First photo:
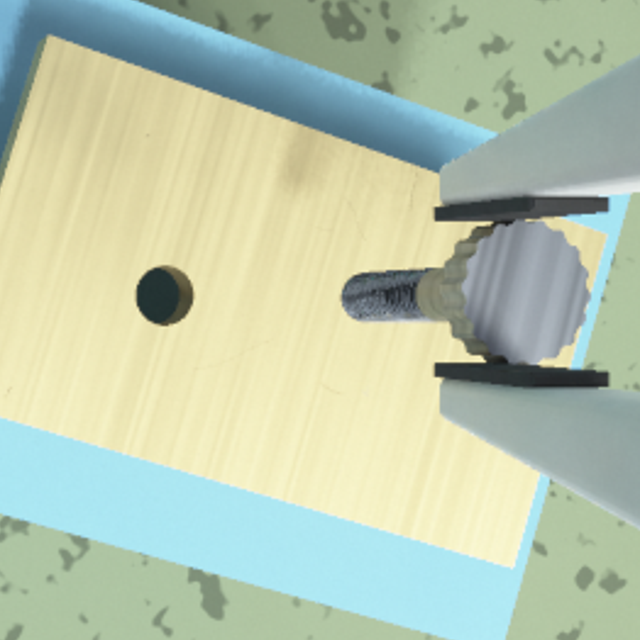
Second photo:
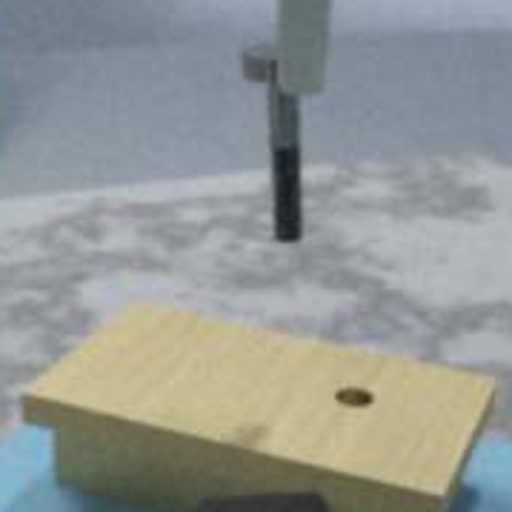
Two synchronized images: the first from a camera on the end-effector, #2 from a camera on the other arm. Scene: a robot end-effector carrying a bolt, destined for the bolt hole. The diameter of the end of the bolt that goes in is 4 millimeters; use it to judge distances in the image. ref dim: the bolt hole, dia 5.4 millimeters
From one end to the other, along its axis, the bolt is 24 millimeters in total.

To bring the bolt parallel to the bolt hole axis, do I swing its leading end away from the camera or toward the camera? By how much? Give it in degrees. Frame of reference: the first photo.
away, 4.4°

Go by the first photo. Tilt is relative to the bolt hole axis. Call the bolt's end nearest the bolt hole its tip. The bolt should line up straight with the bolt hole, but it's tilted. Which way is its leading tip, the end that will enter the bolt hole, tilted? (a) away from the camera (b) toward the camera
b

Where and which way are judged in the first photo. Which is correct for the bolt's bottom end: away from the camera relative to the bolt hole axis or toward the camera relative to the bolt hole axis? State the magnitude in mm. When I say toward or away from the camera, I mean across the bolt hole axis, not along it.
away, 10.2 mm

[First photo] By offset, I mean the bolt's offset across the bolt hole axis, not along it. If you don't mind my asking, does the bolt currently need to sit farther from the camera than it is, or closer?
closer

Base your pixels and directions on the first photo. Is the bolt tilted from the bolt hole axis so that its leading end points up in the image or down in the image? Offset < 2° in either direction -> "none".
none
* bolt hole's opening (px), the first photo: (164,295)
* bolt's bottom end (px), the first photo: (362,297)
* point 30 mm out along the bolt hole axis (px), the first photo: (272,296)
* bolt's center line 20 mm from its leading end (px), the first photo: (494,293)
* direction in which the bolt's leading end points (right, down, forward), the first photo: [-0.34, 0.02, 0.94]
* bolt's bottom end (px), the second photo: (287,238)
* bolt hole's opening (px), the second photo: (354,397)
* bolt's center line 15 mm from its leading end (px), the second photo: (284,123)
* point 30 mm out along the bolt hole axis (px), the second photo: (374,181)
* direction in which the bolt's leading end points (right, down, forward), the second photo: [0.07, 0.89, 0.44]
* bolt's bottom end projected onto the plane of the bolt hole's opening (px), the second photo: (277,391)
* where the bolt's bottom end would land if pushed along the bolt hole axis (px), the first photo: (274,296)
